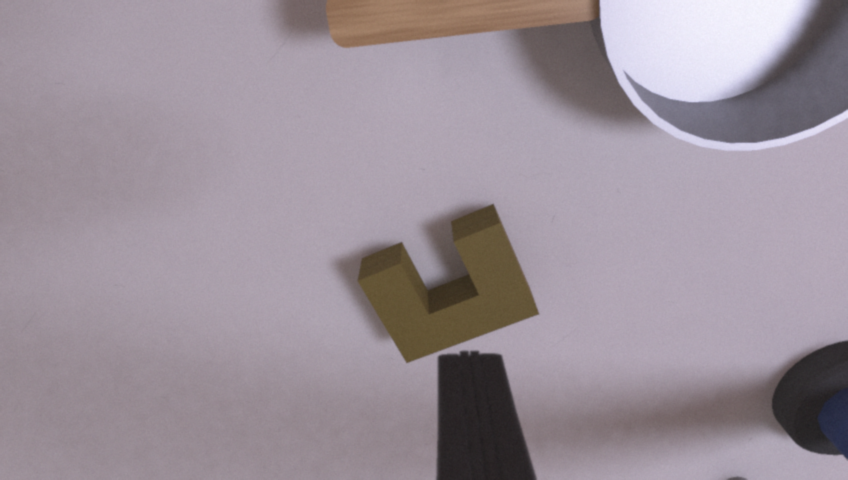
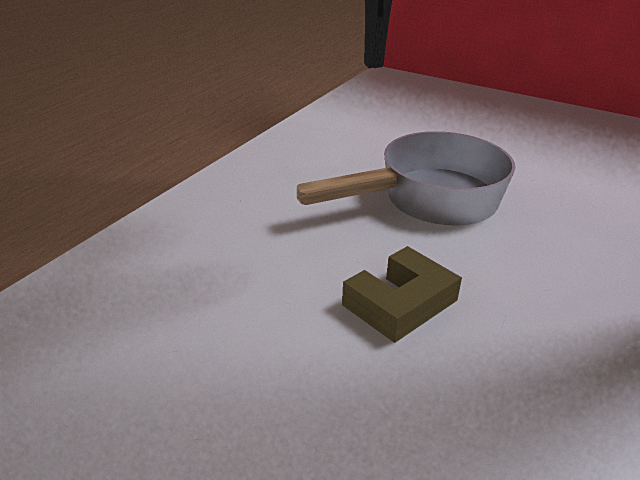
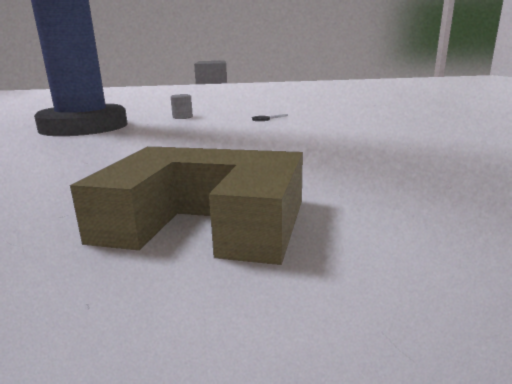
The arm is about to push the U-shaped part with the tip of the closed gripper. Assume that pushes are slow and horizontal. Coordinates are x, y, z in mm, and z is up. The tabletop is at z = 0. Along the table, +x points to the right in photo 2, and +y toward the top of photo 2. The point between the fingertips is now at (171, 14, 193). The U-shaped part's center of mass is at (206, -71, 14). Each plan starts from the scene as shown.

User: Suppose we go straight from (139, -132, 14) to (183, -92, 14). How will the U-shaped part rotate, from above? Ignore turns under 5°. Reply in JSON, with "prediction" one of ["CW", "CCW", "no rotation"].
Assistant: {"prediction": "no rotation"}

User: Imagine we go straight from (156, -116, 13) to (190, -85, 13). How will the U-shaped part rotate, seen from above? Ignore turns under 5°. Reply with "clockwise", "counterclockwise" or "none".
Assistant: none

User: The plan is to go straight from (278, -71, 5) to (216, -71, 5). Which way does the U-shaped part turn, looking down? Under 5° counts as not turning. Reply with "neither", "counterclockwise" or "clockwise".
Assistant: counterclockwise

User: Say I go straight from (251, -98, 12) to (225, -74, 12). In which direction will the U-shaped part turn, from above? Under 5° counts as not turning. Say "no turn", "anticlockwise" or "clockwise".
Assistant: anticlockwise

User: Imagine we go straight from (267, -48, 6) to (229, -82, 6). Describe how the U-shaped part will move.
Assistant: It slides, and turns clockwise by about 25° (seen from above).
